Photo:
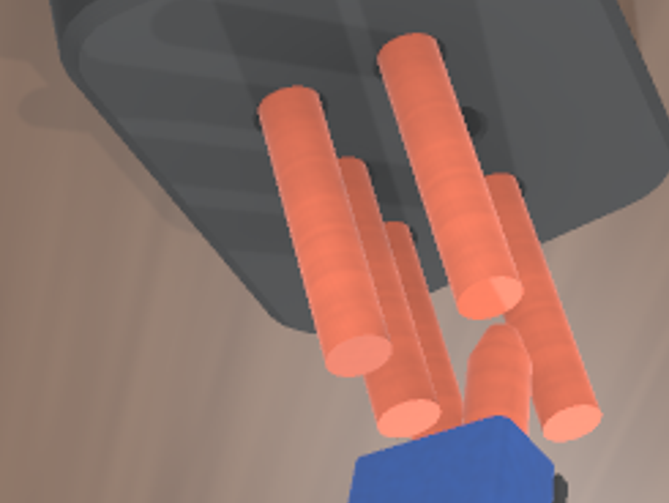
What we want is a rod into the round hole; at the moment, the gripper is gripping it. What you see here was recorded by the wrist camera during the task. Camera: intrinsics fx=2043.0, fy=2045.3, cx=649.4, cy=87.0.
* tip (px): (502, 333)
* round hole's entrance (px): (452, 131)
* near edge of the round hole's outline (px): (446, 112)
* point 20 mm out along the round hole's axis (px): (531, 357)
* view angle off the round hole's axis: 51 degrees
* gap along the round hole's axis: 18.1 mm
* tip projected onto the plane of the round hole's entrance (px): (433, 129)
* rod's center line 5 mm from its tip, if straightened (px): (523, 396)
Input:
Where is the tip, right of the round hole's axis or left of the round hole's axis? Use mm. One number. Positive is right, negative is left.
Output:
-1.3
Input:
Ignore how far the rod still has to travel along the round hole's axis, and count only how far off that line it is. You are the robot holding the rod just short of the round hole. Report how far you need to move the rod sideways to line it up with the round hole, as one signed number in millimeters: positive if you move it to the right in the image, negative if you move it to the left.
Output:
+1.3 mm
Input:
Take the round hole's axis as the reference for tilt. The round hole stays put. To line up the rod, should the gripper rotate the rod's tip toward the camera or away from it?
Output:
Rotate the tip 7° toward the camera.
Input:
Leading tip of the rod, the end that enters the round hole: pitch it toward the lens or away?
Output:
Toward the lens
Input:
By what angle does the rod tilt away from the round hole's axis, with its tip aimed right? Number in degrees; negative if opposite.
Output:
18
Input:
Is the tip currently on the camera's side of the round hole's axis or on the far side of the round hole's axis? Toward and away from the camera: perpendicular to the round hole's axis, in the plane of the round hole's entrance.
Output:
camera's side
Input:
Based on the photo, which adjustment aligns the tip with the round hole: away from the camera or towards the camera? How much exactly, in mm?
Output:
away, 0.9 mm
